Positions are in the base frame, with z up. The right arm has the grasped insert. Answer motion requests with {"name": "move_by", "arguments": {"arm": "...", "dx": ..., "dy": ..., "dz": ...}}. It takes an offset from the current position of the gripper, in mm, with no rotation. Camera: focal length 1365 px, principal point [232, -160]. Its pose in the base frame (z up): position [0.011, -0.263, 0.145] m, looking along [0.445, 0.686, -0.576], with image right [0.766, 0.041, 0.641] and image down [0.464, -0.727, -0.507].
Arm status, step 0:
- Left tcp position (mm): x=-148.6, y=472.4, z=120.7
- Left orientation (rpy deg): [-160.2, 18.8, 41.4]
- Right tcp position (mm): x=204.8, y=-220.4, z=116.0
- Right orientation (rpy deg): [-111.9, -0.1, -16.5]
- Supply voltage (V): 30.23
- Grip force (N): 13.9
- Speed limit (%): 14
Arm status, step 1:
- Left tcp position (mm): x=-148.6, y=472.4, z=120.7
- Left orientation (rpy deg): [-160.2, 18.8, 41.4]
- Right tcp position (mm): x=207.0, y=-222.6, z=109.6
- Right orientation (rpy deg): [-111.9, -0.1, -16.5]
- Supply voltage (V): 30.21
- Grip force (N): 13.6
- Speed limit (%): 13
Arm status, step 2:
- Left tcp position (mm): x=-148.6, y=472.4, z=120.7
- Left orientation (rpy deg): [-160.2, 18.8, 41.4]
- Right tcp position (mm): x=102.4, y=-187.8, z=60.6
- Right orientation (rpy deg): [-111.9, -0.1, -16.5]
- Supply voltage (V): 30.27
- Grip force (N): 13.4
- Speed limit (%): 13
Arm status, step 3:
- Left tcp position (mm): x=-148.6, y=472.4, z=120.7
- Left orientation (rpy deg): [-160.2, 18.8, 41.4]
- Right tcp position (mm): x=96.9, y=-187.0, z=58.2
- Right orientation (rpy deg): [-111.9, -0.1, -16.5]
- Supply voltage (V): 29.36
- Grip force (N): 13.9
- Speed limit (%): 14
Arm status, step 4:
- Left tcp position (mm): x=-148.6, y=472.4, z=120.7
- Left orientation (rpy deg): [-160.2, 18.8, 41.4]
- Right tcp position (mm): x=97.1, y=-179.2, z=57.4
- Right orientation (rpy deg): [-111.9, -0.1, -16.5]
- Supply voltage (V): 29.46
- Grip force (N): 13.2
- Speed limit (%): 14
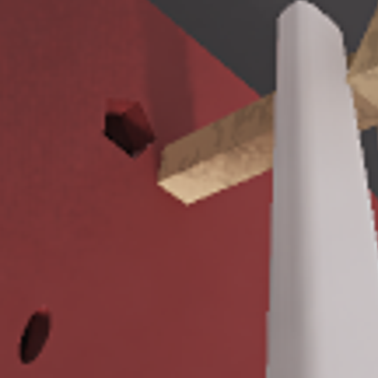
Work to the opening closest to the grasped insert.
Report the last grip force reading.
13.2 N

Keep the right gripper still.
{"name": "move_by", "arguments": {"arm": "right", "dx": 0.0, "dy": 0.0, "dz": 0.0}}

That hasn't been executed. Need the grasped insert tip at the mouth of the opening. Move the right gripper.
{"name": "move_by", "arguments": {"arm": "right", "dx": -8.0, "dy": 3.7, "dz": -1.0}}
